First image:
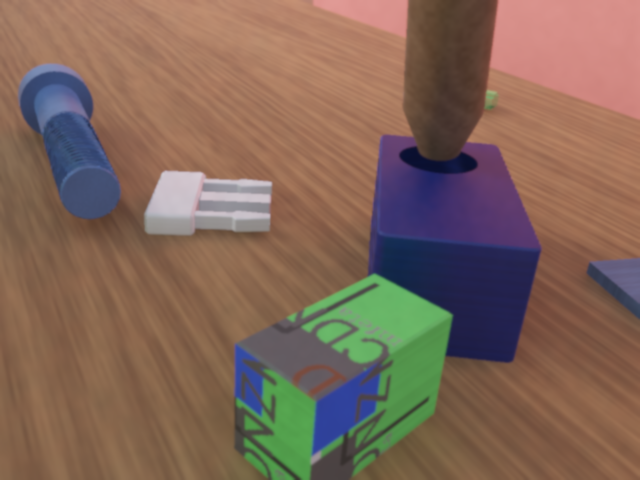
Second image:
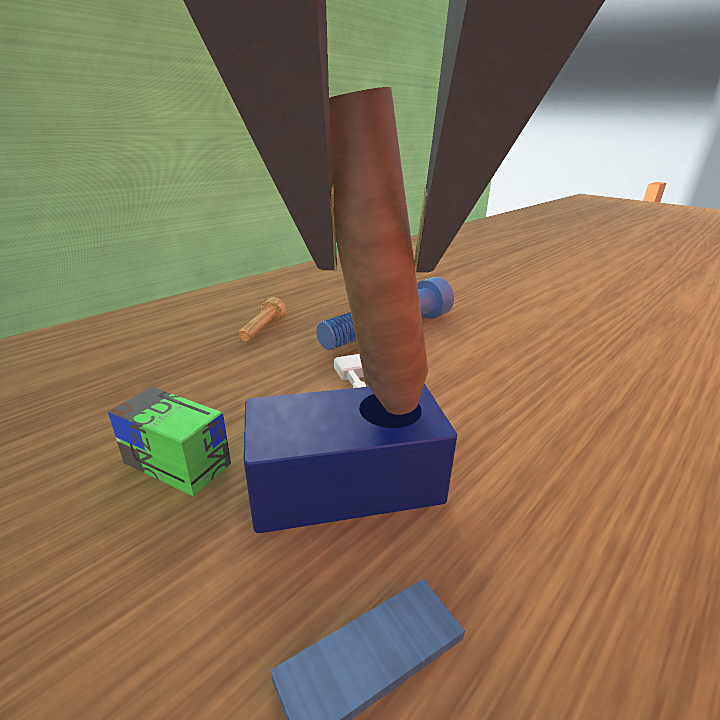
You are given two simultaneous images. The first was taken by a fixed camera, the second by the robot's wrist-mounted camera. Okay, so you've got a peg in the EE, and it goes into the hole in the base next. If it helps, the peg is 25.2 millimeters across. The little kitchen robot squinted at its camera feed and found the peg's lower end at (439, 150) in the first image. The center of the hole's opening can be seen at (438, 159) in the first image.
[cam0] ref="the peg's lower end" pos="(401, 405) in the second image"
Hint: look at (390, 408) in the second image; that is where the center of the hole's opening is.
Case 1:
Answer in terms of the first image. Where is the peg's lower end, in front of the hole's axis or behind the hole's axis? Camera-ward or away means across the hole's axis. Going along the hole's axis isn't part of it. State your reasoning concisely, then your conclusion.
The first image: lower end at (439, 150), hole at (438, 159)
The second image: lower end at (401, 405), hole at (390, 408)
Let g be the gap along the axis, d the offset away from the first image's camera, and s the offset to the right in the first image
s ≈ -0.1 mm
In the first image it looks 2.9 mm out along the axis: 0.94 g + 0.34 d = 2.9
In the second image it looks 4.4 mm across the axis (right is positive): 0.98 d + 0.19 s = 4.4
Solving: g = 1.5 mm, d = 4.5 mm
Answer: behind

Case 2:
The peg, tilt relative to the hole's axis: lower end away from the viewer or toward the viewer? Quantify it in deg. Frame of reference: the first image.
11° away
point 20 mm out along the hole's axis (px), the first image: (447, 98)
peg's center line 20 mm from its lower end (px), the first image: (444, 93)
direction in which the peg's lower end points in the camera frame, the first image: [0.03, 0.79, 0.61]
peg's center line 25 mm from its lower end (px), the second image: (392, 350)
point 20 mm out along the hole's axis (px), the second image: (393, 366)
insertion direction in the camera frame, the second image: [-0.02, 0.88, 0.48]
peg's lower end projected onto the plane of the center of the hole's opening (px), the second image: (401, 408)
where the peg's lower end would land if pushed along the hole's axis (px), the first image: (438, 154)
